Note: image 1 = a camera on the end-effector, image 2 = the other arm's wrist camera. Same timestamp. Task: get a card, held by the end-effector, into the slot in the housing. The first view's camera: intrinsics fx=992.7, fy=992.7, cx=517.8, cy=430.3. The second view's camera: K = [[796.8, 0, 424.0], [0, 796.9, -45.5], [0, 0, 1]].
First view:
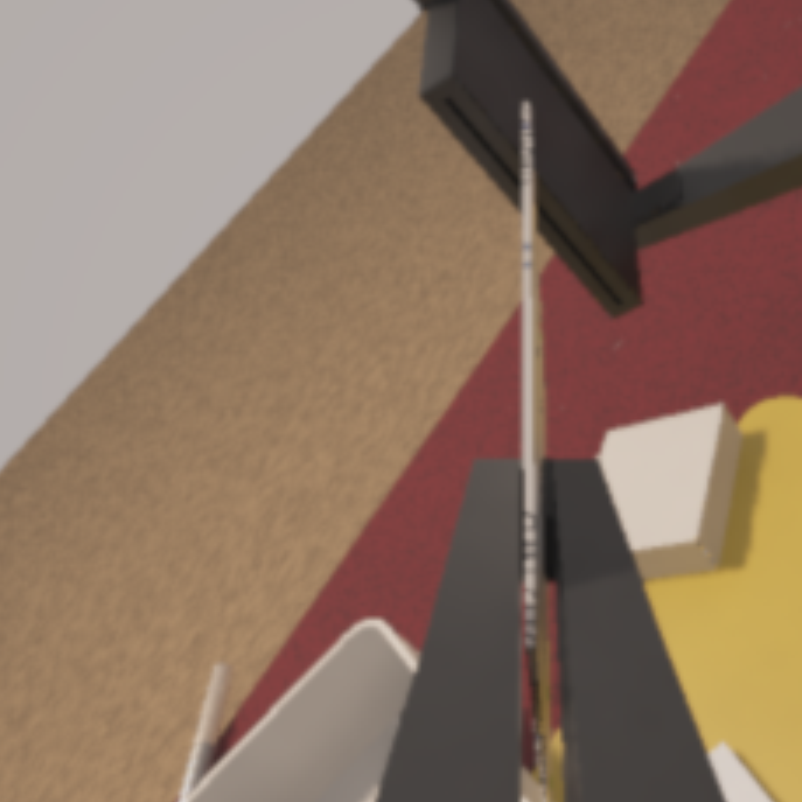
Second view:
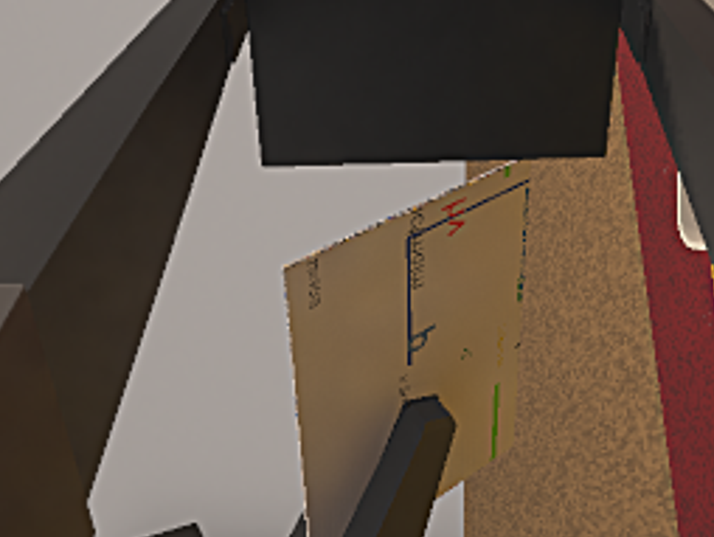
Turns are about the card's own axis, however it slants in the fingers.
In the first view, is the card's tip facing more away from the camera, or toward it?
Away

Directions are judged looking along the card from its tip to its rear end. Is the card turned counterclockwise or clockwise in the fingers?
Clockwise

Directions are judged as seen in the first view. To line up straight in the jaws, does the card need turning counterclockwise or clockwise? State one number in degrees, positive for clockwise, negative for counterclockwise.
3
